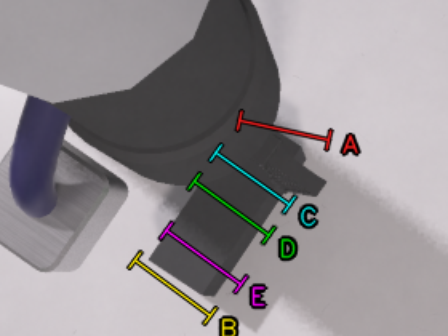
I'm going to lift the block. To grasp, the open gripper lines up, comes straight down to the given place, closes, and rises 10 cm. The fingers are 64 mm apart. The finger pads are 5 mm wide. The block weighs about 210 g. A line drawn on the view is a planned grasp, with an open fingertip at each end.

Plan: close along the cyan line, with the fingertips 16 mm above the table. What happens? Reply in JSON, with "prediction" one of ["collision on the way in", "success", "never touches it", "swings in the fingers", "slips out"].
{"prediction": "success"}
